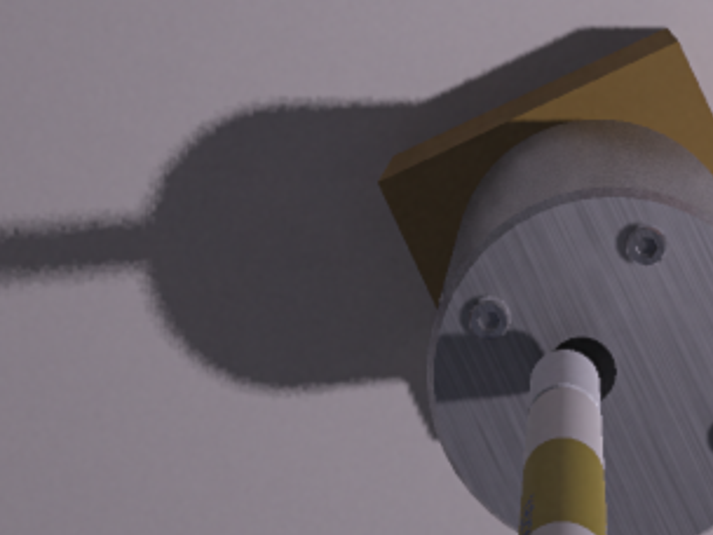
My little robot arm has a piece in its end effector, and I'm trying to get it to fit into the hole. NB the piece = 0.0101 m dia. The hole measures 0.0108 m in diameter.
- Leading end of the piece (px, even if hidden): (564,380)
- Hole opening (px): (581,371)
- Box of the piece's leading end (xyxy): [537, 353, 592, 407]
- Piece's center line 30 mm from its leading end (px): (563,510)
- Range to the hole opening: 17.3 cm
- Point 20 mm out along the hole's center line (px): (585,442)
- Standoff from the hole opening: 6.8 mm
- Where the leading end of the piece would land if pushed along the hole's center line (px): (564,359)
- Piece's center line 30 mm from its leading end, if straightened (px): (567,502)

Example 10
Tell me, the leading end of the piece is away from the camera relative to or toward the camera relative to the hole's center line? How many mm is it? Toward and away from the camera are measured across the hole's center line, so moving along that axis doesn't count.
Toward, 2.1 mm

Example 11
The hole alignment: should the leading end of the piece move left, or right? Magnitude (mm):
Right, 2.5 mm

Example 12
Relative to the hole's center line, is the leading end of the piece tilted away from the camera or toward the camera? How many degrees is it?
Toward, 1.8°

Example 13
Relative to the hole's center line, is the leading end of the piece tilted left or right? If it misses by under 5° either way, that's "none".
none
